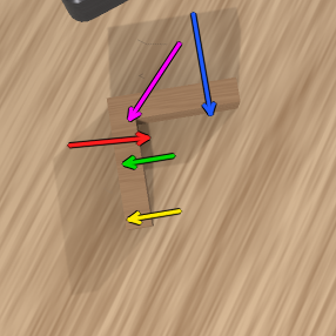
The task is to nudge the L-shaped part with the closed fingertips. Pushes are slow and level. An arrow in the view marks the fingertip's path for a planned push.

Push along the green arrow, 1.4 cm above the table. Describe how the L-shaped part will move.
It slides, and turns clockwise by about 10° (seen from above).
